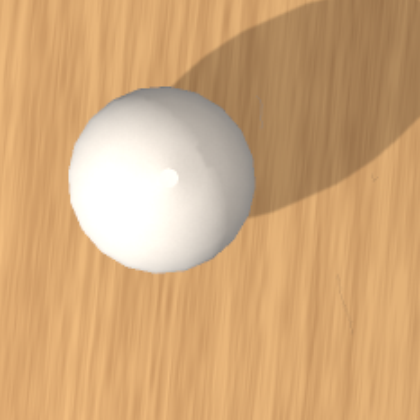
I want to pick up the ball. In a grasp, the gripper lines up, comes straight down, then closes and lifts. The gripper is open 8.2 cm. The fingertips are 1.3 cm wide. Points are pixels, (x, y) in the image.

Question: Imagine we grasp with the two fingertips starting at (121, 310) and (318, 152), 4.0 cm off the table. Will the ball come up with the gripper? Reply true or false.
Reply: false
